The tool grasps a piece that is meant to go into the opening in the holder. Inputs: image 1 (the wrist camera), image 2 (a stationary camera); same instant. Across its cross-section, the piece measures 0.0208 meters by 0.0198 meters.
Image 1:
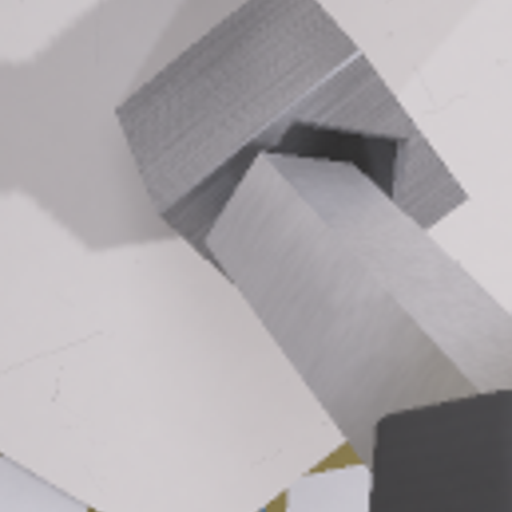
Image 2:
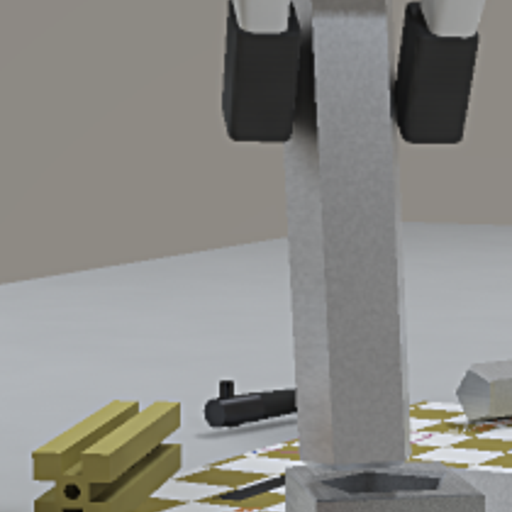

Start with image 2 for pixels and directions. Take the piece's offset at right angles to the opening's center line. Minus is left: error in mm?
-3.9 mm

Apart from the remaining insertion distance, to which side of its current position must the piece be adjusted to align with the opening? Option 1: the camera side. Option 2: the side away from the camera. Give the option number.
2

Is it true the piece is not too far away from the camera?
Yes

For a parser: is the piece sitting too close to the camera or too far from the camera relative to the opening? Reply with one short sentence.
It is too close to the camera.

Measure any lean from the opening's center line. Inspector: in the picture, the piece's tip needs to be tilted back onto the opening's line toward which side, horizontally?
Left

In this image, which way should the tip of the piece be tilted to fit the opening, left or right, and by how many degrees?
Left, 3 degrees

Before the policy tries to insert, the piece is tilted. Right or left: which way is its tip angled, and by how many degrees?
Right, 3 degrees

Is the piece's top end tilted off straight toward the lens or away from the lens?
Away from the lens, 6 degrees.

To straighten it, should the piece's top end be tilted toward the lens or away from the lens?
Toward the lens, 6 degrees.
